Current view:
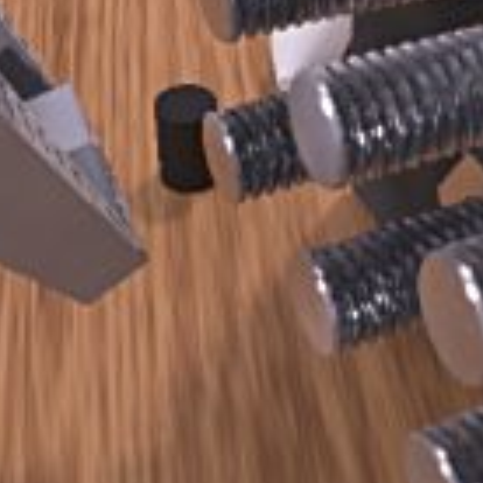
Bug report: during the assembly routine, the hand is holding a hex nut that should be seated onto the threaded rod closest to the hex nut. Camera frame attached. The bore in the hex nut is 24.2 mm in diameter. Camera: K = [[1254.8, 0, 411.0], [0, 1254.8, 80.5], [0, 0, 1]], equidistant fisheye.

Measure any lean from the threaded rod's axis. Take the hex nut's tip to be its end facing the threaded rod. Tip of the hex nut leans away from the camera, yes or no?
No
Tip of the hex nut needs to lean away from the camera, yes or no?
Yes
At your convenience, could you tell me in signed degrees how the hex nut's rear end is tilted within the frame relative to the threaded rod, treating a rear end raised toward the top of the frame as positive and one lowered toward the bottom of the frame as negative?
-8°
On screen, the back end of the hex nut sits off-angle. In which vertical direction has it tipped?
Down
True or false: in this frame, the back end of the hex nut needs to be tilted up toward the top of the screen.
True
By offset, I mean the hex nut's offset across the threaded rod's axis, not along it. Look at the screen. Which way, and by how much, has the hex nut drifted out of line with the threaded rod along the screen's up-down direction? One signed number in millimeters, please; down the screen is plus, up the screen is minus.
-4 mm
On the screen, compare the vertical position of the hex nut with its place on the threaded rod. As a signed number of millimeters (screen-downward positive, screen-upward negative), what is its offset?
-4 mm
